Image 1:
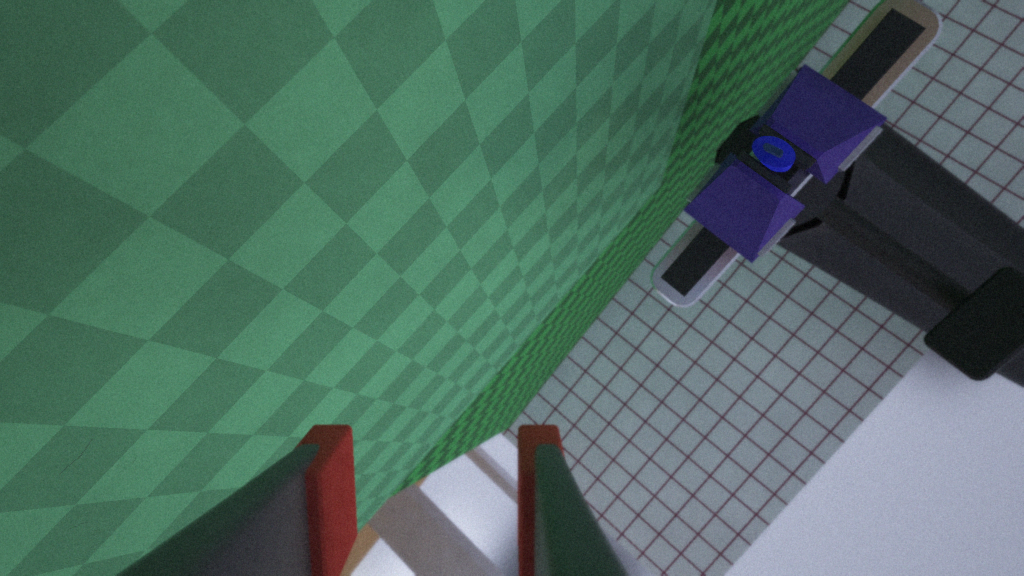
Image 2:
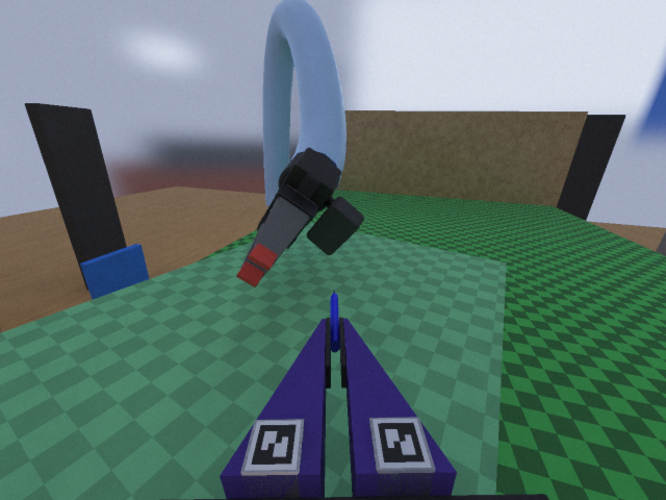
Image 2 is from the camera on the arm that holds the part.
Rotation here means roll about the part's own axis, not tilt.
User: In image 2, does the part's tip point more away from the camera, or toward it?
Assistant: Away
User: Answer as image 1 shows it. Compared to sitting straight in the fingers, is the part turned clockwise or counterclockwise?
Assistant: Counterclockwise
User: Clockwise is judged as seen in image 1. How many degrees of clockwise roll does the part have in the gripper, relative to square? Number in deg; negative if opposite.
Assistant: -8
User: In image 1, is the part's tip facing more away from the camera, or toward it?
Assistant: Toward
